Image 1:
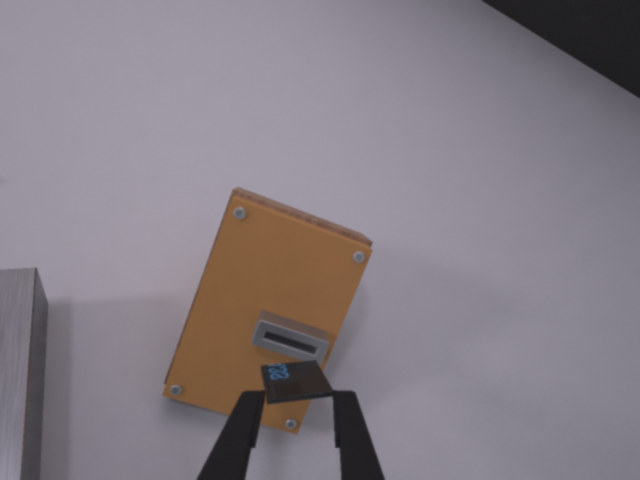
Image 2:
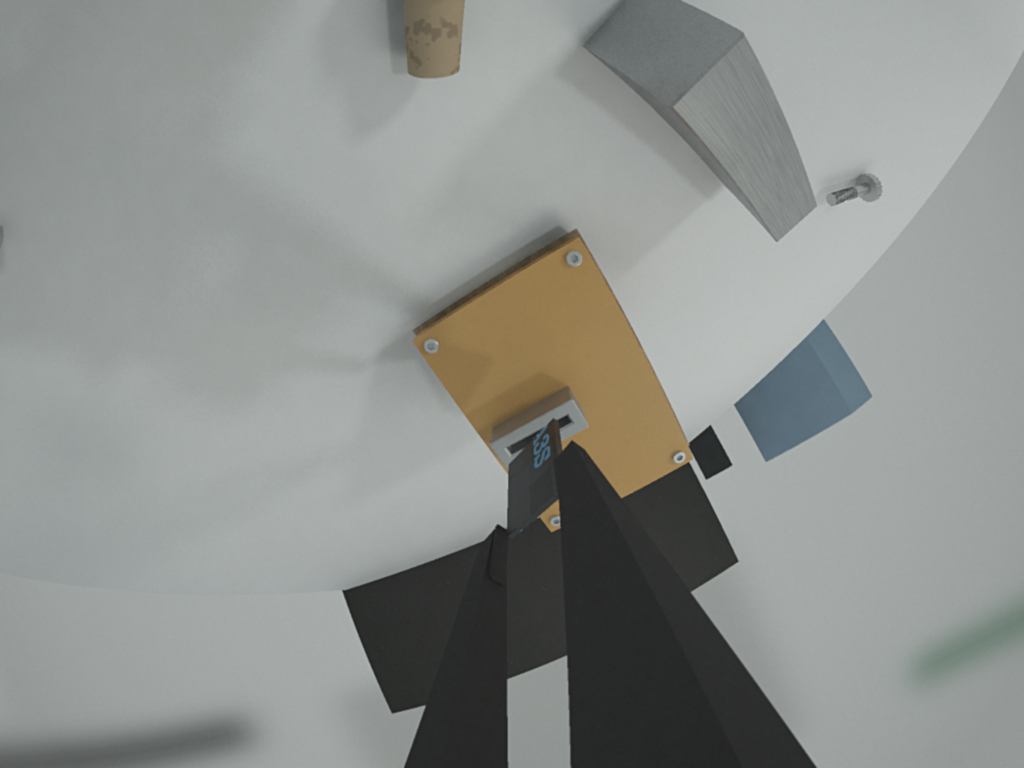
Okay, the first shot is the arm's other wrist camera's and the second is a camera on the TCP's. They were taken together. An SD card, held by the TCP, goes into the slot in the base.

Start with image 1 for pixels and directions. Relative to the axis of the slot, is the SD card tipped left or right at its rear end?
Right

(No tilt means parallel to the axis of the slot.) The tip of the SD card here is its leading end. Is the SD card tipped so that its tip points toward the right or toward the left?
Its tip points toward the left.

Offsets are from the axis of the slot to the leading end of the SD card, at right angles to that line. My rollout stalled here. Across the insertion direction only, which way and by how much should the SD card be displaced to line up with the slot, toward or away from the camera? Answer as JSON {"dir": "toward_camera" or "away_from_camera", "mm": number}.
{"dir": "toward_camera", "mm": 4.2}

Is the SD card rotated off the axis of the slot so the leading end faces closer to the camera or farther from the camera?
Farther

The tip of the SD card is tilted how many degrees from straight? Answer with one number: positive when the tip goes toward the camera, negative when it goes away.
-6°

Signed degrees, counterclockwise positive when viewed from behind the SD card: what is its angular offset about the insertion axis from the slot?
+22

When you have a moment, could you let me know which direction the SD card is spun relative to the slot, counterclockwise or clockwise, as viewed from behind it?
Counterclockwise
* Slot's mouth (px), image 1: (290, 343)
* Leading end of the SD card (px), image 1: (288, 364)
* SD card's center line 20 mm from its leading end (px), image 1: (295, 383)
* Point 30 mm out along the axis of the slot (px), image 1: (292, 376)
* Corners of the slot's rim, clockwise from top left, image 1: (265, 331), (317, 348), (315, 355), (263, 338)
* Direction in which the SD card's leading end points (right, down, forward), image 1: [-0.22, -0.06, 0.97]
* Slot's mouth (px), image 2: (538, 436)
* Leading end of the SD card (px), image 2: (532, 443)
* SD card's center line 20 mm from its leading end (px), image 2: (534, 485)
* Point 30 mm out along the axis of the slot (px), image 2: (542, 482)
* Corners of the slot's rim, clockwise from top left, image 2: (506, 448), (567, 415), (572, 423), (511, 455)
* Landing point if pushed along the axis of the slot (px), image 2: (531, 427)
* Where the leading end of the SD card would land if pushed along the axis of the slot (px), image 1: (287, 352)

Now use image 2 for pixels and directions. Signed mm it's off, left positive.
2.3 mm

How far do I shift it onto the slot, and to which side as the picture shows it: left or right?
2.3 mm to the right
